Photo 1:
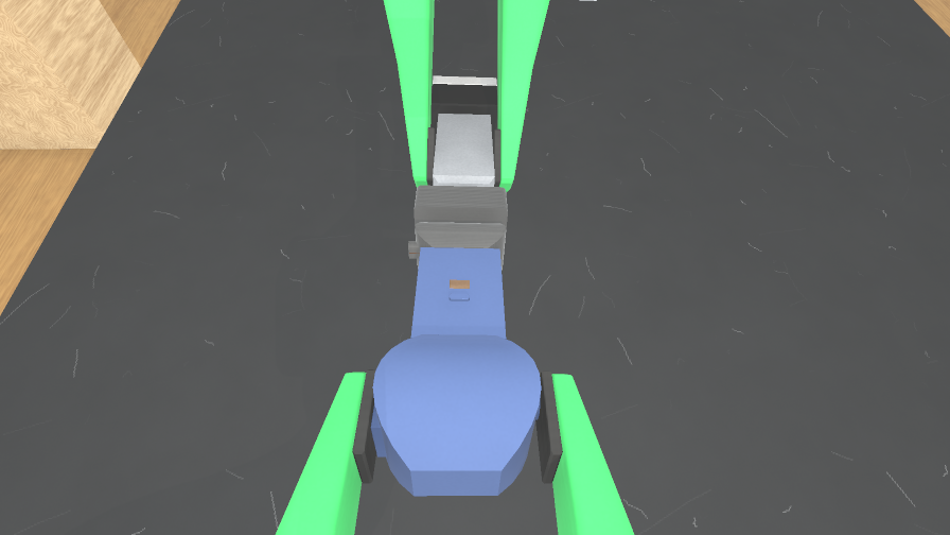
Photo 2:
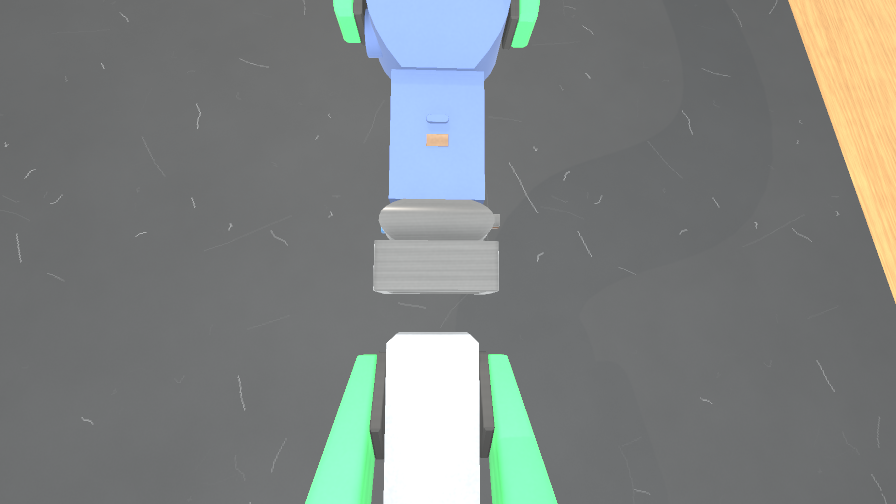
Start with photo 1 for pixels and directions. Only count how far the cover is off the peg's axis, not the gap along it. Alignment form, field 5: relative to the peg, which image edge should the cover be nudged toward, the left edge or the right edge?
Right edge
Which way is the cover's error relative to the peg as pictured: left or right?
Left
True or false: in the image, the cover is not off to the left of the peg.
False
